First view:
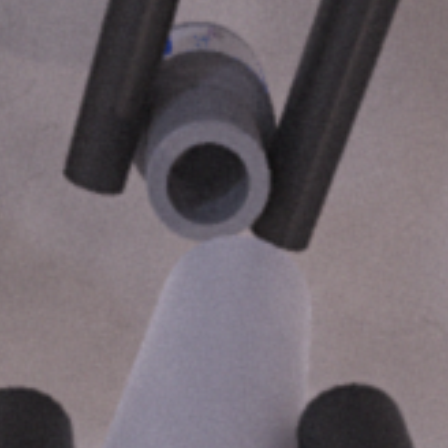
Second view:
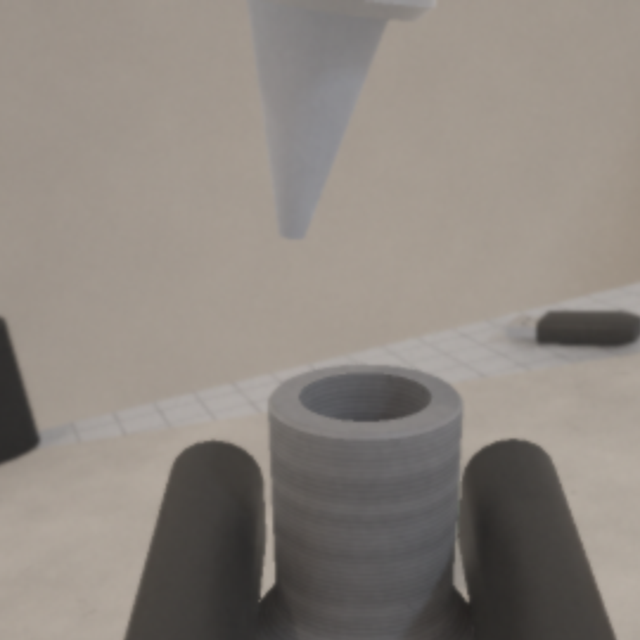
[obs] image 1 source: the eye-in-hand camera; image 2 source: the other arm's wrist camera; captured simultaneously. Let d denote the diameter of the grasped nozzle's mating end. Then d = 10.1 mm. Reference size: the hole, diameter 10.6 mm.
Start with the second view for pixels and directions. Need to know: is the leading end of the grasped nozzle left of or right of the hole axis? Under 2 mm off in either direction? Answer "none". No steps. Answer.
Left
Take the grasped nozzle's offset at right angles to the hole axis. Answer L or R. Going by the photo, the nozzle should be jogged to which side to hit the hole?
R
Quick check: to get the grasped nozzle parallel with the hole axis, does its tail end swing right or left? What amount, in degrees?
8.3° left
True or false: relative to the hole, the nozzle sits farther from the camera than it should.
True
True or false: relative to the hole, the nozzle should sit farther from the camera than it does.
False
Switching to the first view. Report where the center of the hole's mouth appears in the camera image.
[208, 184]
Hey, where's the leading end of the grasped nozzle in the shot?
[246, 260]
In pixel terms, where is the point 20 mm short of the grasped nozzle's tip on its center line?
[233, 318]
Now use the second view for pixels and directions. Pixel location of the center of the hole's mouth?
[365, 396]
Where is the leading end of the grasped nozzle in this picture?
[291, 236]
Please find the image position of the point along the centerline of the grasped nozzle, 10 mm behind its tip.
[307, 97]
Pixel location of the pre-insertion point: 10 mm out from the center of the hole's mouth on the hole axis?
[366, 269]
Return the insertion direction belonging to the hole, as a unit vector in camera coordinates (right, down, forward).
[0.01, 0.87, 0.50]
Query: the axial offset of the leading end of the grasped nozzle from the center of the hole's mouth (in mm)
11.6
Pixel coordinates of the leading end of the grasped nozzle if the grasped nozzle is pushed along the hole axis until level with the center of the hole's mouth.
[295, 378]
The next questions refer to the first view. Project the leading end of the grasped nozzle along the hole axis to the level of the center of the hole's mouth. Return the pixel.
[240, 227]
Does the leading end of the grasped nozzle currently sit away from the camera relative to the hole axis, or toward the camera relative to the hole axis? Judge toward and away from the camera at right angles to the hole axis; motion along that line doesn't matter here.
Away
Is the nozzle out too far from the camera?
Yes
